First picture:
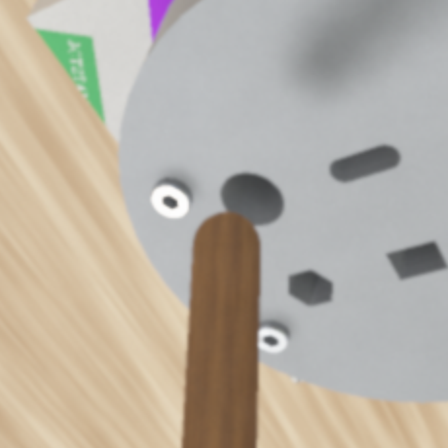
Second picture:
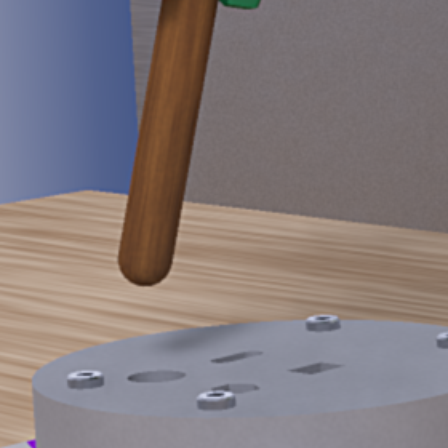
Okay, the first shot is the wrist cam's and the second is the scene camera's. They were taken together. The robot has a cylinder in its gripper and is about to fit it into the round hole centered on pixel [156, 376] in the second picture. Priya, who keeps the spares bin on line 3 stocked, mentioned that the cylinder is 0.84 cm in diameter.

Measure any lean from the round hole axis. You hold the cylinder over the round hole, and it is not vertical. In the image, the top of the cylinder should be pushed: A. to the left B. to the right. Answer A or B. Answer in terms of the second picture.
A

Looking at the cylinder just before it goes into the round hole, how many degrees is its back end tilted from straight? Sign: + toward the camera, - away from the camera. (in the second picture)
+4°

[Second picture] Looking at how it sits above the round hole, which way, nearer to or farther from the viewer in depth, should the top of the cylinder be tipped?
Away from the viewer

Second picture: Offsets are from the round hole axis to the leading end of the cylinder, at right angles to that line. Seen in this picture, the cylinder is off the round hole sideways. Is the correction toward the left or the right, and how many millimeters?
Toward the right, 1.5 mm

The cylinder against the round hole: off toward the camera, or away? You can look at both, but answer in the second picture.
away

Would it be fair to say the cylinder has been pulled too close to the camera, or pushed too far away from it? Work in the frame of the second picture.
pushed

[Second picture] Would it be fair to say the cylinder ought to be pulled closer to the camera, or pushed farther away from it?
pulled
